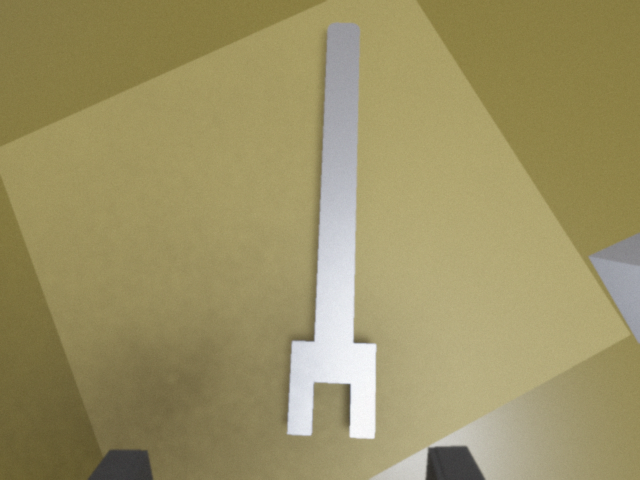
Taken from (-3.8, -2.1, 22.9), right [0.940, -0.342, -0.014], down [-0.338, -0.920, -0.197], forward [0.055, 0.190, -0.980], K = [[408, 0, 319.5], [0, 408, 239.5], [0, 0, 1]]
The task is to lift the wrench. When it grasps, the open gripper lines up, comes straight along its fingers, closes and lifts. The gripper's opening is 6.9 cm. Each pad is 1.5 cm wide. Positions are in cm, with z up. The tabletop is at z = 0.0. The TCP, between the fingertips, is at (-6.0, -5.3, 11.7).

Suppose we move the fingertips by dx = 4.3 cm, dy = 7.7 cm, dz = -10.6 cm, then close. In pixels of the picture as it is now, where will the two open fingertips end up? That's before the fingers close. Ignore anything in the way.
(271, 229) and (397, 227)

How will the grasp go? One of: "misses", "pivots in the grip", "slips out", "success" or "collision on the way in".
success

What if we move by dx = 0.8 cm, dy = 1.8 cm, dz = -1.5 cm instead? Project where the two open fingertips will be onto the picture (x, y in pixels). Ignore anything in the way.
(183, 382) and (414, 379)
